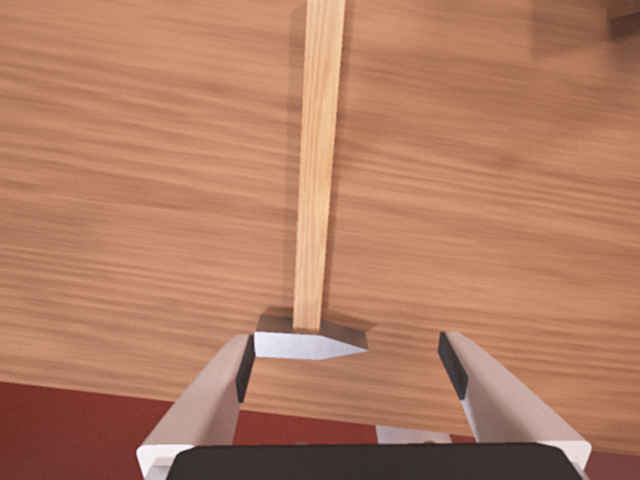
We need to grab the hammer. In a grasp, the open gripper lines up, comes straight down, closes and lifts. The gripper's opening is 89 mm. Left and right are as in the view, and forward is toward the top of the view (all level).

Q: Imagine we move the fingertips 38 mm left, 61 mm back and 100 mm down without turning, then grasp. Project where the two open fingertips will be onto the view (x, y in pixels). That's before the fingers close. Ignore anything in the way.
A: (236, 325) and (343, 324)

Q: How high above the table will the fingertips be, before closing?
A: 19 mm

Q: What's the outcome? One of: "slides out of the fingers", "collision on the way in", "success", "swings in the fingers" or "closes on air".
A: slides out of the fingers

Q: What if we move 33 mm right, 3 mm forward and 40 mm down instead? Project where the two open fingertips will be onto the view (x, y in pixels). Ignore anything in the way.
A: (322, 296) and (473, 294)

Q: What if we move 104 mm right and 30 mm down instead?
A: (447, 310) and (606, 308)
